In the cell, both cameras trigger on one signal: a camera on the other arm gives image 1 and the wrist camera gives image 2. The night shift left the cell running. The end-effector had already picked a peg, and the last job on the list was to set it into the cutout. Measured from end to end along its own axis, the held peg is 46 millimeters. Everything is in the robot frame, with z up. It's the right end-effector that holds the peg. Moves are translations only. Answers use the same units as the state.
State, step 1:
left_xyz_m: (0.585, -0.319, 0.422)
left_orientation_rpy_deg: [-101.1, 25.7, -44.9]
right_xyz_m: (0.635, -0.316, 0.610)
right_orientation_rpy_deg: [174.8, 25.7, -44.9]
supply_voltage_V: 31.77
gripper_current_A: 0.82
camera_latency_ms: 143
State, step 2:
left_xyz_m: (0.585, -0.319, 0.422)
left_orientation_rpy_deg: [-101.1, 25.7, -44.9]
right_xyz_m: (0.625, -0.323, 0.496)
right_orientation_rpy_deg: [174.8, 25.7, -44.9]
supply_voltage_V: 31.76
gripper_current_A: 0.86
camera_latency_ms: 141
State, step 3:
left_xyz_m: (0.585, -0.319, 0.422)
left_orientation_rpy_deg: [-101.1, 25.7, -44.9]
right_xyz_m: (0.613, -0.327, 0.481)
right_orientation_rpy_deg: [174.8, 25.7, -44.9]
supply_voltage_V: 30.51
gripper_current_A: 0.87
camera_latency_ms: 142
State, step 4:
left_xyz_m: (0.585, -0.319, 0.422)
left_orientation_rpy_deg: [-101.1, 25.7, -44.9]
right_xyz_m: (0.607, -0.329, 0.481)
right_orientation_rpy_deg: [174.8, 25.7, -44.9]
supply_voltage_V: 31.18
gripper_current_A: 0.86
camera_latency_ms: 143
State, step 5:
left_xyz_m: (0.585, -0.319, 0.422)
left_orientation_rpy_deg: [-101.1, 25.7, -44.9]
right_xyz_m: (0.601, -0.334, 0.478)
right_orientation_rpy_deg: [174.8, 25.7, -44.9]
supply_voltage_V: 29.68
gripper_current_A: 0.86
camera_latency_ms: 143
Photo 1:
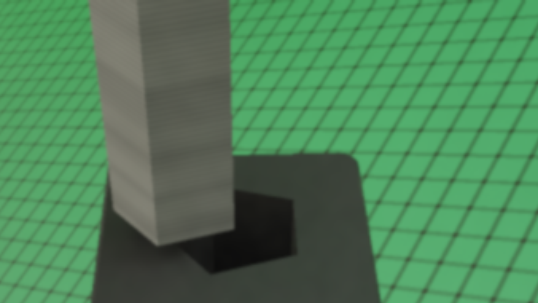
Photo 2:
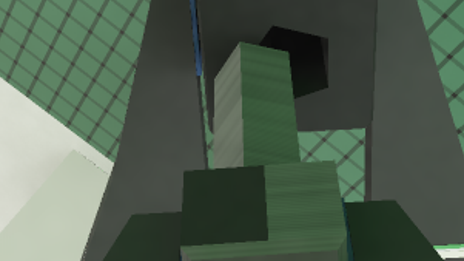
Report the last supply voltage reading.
29.68 V
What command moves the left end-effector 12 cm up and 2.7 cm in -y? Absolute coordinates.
(0.585, -0.346, 0.542)
